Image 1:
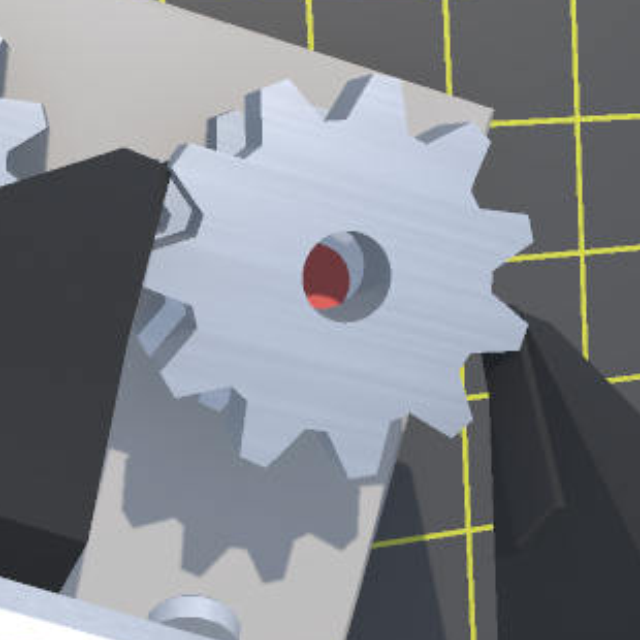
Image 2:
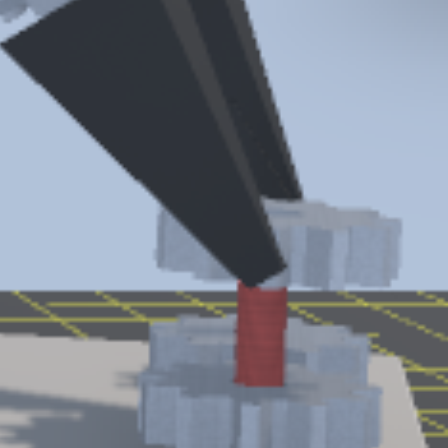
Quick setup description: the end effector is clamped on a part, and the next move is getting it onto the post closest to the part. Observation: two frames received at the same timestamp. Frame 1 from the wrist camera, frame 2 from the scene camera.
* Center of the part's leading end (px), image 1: (323, 266)
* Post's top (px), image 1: (313, 281)
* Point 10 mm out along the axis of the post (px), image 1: (333, 293)
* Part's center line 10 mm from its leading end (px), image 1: (345, 275)
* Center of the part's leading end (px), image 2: (275, 270)
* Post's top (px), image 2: (262, 283)
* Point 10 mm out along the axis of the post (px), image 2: (264, 229)
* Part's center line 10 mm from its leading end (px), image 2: (278, 217)
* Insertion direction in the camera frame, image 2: [-0.03, 1.00, 0.04]
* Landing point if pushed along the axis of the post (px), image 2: (274, 283)
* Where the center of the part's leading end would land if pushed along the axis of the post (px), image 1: (318, 264)
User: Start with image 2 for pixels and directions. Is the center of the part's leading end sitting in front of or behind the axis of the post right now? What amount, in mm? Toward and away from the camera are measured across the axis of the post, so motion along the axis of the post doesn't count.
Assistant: 0.0 mm
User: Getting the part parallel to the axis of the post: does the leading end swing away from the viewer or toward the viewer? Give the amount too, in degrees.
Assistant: 0°
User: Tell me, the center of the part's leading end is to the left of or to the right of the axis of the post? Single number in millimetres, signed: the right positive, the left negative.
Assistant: 2.2
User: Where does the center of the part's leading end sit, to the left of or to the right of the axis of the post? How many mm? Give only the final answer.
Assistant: Right, 2.2 mm
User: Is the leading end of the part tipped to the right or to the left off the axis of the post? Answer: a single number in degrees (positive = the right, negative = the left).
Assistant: -1
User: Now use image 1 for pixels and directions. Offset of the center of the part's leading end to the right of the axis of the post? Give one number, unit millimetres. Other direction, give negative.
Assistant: 0.7
